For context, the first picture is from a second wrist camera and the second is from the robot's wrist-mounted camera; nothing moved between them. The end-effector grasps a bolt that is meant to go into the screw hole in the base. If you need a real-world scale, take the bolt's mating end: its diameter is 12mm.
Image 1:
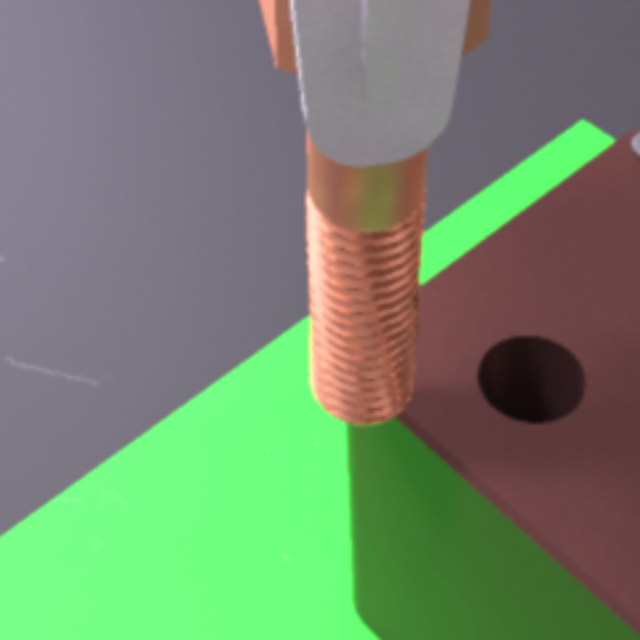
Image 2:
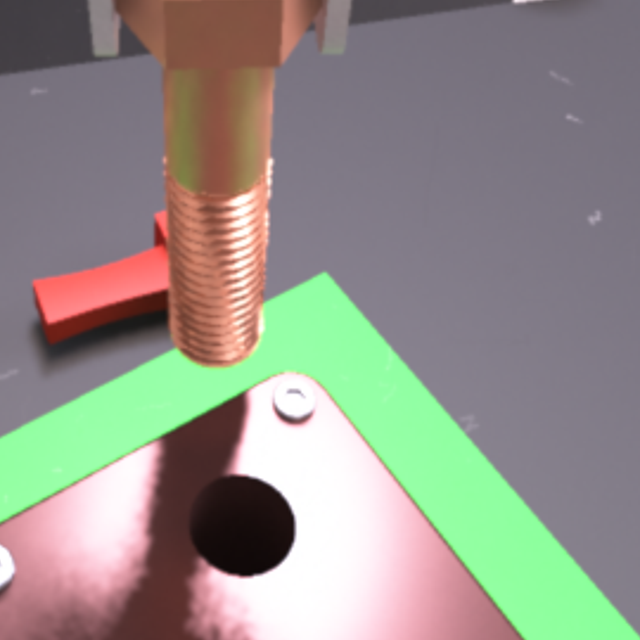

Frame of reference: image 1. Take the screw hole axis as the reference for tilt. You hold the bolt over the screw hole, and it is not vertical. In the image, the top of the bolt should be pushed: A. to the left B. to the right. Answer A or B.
A

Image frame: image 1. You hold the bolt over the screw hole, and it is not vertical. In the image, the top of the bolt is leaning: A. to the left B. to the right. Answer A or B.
B

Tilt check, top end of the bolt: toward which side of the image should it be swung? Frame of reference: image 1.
Left

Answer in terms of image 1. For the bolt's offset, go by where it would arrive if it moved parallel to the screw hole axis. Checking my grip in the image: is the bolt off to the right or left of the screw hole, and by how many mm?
Left, 20 mm

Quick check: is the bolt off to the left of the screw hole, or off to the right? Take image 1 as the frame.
It's off to the left.

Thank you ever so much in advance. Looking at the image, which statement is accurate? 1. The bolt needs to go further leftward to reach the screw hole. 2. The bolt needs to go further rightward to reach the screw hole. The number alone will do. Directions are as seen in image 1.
2

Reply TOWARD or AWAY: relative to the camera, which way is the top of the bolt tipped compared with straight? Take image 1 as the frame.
TOWARD

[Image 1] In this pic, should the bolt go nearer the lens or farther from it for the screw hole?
Farther
